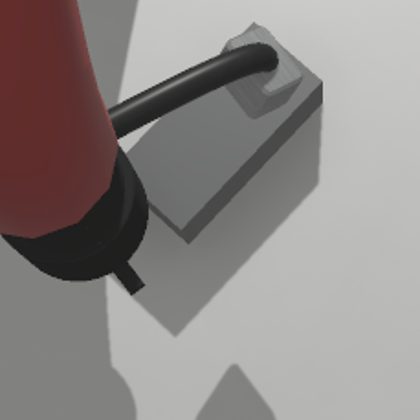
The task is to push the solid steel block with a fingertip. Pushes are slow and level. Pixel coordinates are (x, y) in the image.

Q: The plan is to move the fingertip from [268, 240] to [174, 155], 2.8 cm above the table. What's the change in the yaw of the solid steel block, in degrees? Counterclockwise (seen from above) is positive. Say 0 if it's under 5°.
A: -37
